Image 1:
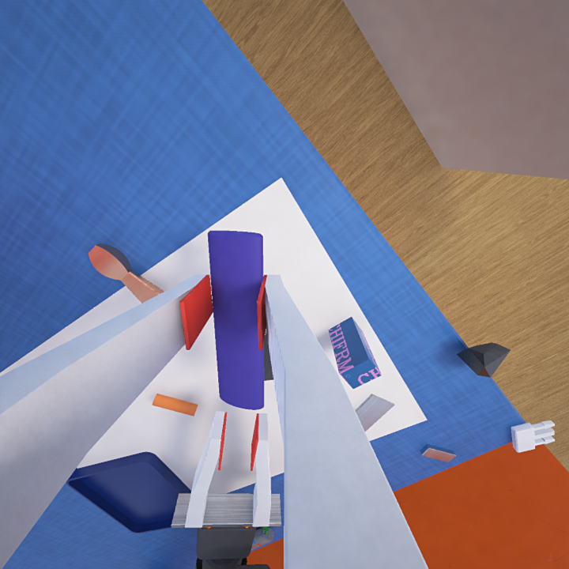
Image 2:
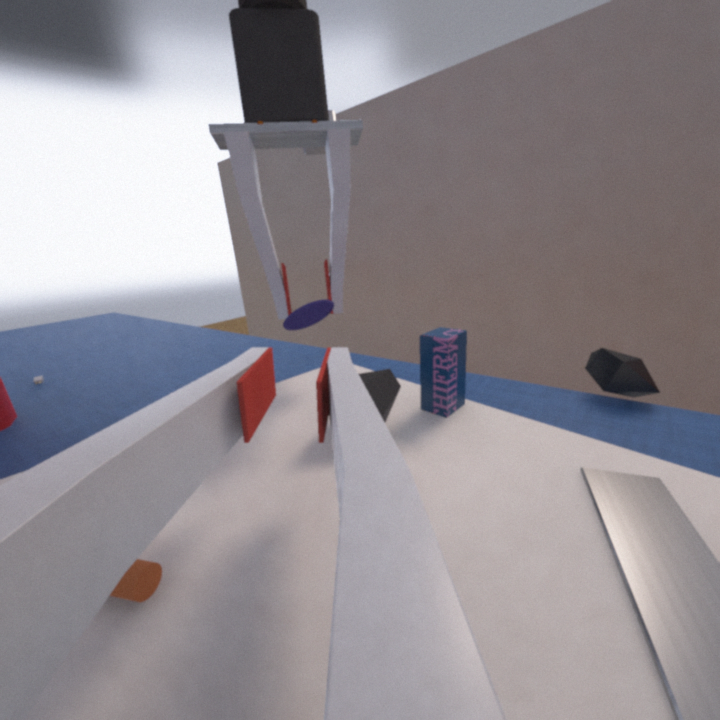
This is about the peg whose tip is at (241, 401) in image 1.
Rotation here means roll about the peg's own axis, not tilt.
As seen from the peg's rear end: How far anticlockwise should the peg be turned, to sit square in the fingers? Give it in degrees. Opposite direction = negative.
+20
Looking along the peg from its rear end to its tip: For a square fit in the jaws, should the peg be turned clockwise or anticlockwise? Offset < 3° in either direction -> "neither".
Anticlockwise
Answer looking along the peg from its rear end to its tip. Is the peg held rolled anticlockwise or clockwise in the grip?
Clockwise
